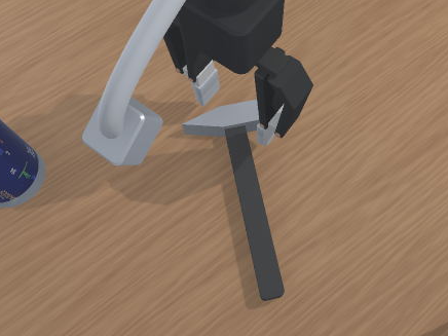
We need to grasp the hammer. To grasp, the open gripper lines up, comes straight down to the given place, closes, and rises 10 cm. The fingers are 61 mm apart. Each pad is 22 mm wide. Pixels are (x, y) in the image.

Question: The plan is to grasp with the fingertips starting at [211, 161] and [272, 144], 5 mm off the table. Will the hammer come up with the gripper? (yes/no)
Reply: yes
